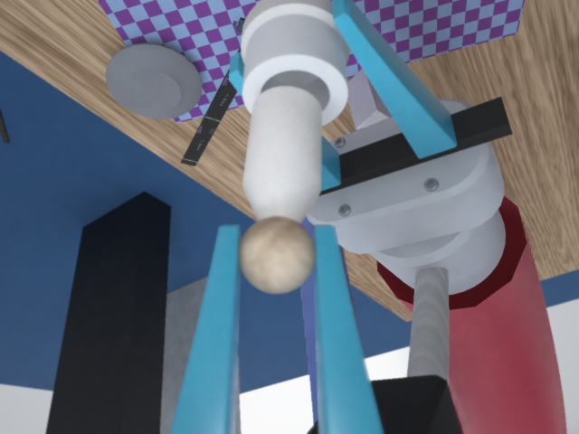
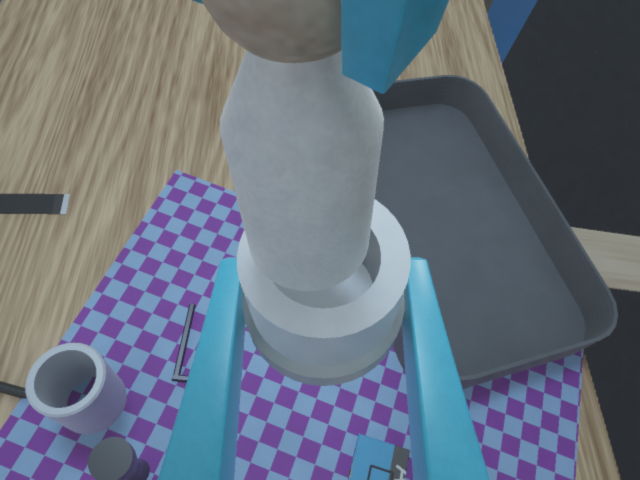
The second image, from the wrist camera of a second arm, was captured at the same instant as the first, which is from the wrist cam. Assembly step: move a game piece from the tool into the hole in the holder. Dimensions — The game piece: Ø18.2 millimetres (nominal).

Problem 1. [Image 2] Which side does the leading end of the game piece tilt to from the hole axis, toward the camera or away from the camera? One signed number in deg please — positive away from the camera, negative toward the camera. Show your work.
If it were straight, the game piece would be seen about 30° from end-on
It's seen about 33° from end-on
Its tail end leans 33 - 30 = 3° away from the camera, so its leading end points toward the camera
So: -3

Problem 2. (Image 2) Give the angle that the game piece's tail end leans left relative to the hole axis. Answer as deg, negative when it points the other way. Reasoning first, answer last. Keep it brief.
Leading end at (309, 239)
30 mm back along its center line: (299, 76)
If it were straight, that would be at (301, 88)
The difference has a component of 1.8 px left
At about 9.95 px/mm, that's 1.8 / 9.95 = 0.2 mm
Its tail end leans asin(0.2 / 30) = 0° that way
So: 0
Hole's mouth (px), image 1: (295, 97)
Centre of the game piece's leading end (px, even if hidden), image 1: (287, 111)
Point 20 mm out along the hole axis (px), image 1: (294, 158)
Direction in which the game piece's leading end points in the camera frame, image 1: [0.04, -0.85, 0.53]
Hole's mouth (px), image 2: (323, 254)
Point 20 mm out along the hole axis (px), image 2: (323, 178)
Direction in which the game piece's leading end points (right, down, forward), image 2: [0.01, 0.55, 0.84]
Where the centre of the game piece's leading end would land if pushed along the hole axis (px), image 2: (309, 252)
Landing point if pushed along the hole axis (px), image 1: (287, 99)

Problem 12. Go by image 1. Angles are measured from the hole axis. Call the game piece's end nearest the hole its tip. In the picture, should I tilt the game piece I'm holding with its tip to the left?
Yes

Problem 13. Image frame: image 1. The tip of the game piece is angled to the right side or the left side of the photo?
It is angled to the right side.
